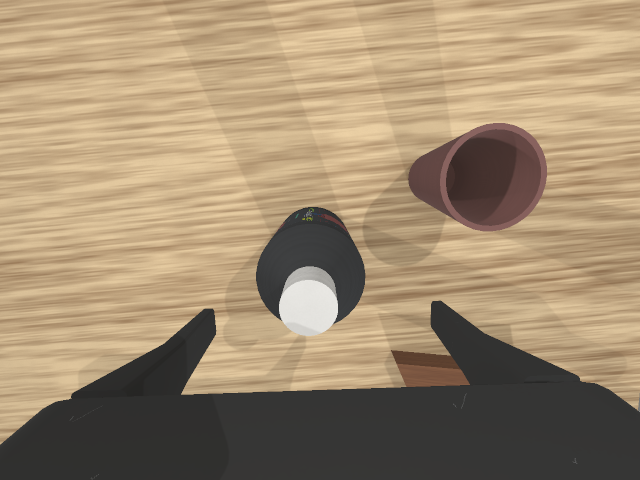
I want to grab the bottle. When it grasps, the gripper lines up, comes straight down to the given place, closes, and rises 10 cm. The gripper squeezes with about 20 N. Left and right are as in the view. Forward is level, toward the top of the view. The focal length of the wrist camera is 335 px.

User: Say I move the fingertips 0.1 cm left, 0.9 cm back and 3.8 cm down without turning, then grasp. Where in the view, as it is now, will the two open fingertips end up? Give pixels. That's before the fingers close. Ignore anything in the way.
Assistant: (235, 306) and (405, 300)

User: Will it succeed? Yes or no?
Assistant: Yes

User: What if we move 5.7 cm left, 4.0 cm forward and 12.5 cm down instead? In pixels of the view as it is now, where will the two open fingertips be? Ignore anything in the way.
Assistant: (187, 202) and (305, 198)

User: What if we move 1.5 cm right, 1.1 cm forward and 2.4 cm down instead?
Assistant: (260, 278) and (447, 272)
